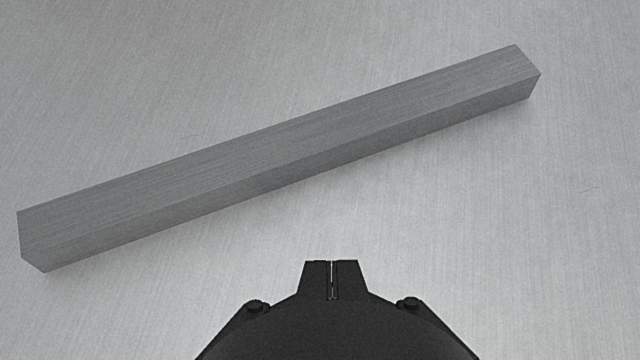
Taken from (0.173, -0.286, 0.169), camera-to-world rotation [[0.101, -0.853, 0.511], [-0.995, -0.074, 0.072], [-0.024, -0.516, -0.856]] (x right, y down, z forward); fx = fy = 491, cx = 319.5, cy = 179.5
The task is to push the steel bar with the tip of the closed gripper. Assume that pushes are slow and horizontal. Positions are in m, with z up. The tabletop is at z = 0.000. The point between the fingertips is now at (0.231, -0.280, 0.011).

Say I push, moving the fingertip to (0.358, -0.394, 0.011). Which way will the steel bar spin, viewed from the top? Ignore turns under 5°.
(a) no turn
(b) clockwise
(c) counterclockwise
a
